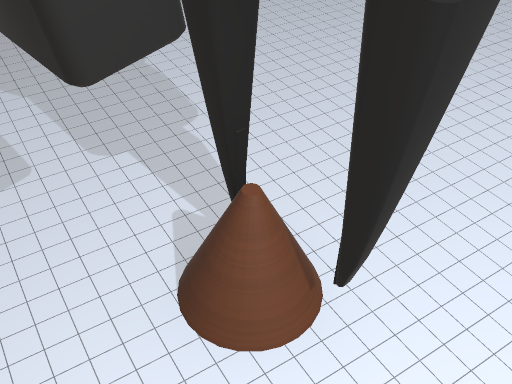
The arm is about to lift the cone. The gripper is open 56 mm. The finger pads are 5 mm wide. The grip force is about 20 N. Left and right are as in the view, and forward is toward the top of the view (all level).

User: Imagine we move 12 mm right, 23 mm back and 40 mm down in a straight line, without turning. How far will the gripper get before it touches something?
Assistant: About 6 mm
